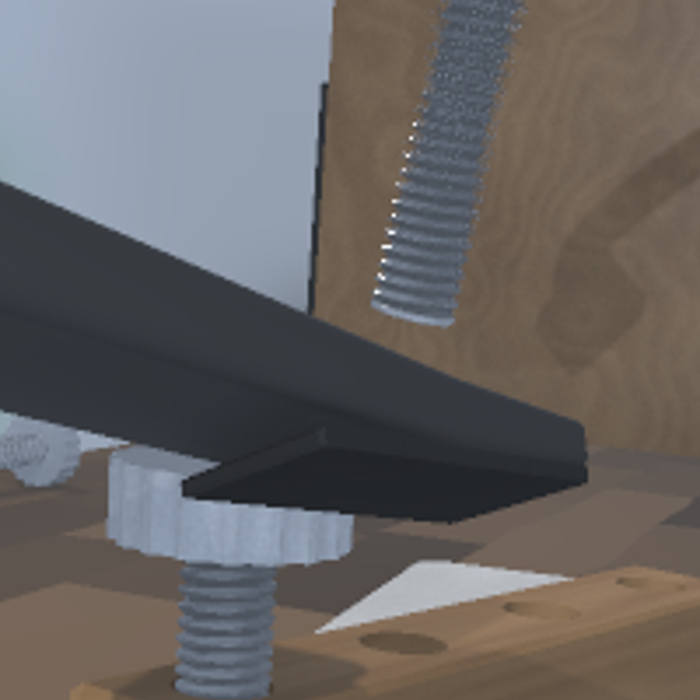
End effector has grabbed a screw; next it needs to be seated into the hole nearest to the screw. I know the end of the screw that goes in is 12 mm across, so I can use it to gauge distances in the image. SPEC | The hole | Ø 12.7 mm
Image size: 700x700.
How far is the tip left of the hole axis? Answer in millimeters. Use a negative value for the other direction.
2
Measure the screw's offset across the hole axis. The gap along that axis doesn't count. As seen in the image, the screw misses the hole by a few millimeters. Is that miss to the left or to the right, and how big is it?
To the left, 2 mm
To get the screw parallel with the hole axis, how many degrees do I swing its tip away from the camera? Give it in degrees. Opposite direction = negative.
-5.9
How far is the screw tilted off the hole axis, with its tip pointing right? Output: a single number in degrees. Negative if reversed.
-8.5
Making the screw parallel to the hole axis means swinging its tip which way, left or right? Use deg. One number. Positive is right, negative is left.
8.5
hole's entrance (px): (403, 643)
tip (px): (411, 315)
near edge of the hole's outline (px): (402, 654)
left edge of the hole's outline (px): (358, 639)
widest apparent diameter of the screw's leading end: 86 px
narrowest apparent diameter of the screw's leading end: 12 px
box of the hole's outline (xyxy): [358, 632, 448, 654]
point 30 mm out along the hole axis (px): (420, 430)
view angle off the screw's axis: 82.0 degrees
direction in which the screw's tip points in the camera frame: [-0.24, 0.91, 0.33]
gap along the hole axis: 45 mm
